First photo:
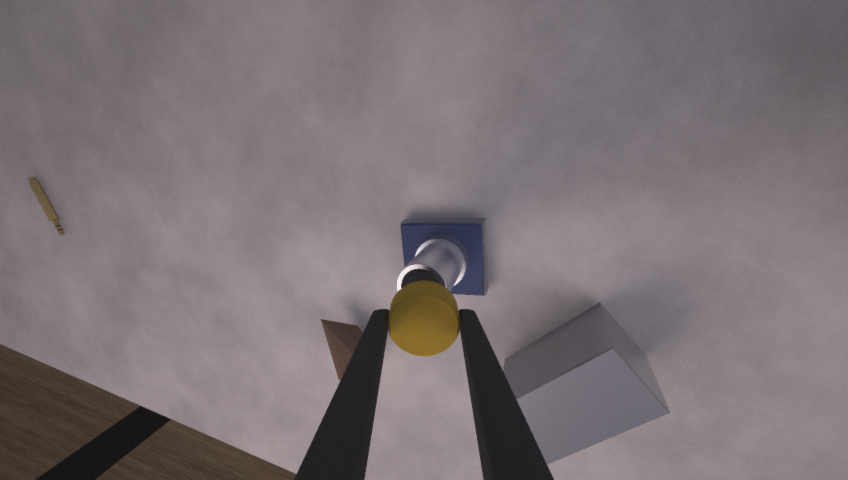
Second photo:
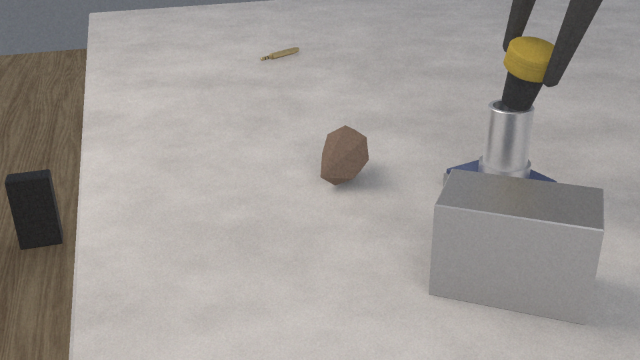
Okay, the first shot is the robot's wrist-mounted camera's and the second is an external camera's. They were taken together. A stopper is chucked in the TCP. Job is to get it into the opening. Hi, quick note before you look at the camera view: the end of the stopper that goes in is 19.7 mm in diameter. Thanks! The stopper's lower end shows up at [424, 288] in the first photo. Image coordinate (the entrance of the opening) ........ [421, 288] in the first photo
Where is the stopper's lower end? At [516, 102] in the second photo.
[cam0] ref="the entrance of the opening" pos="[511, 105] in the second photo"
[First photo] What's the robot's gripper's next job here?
Swing the stopper's rear end 17° to the left, pivoting on its tip. Move the stopper 2 mm to the left and 1 mm toward the bottom of the picture. Then guide it straight in.
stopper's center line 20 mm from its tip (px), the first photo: [424, 309]
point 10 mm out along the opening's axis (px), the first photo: [414, 297]
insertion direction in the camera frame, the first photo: [0.30, -0.29, 0.91]
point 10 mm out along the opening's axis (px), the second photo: [513, 88]
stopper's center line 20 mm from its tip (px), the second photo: [527, 71]
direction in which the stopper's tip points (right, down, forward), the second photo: [-0.12, 0.75, 0.65]
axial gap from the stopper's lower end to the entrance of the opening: 3 mm
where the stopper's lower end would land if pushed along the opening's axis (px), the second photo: [515, 106]
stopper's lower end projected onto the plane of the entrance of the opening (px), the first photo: [425, 286]

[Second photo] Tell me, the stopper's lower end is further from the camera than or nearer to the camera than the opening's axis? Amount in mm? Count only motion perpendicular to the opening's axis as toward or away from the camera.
1 mm nearer
